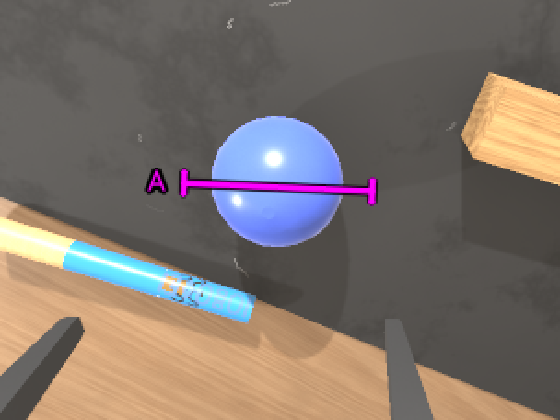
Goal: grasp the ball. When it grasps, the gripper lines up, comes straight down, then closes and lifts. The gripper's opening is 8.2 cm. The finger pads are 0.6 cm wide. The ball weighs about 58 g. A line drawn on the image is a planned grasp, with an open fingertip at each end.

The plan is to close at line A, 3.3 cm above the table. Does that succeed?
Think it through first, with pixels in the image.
Open fingertips: (183, 183) and (372, 191)
Way in: clear.
The fingers overlap it by 2.4 cm from their tips.
Width at the pads: 5.5 cm
Once gripped, the pads press on it about 10° from head-on.
Weight: about 58 g
Center of mass: (278, 182), 0.1 cm horizontally from the middle of where it's gripped
The pads can hold that.
Answer: Yes.
